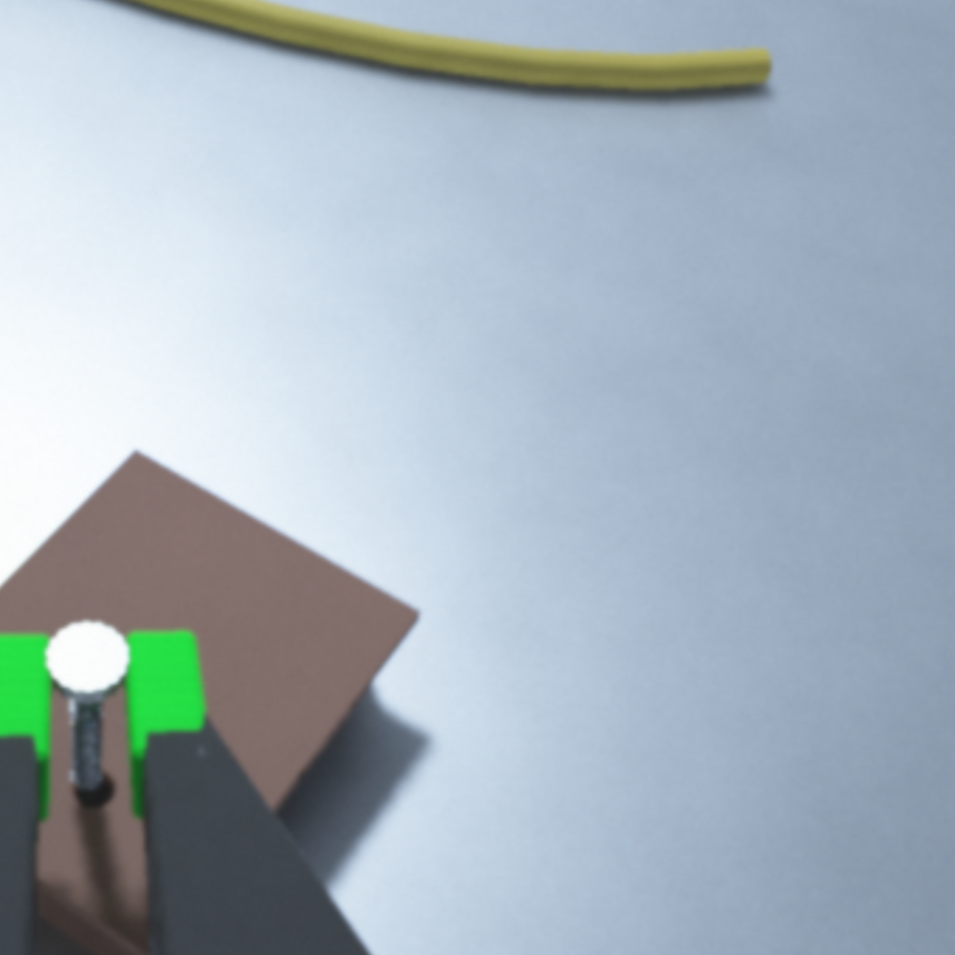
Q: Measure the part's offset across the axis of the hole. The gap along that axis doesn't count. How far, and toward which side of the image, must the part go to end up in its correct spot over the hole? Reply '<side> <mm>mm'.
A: right 0.8mm

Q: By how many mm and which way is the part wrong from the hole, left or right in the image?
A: 0.8 mm left
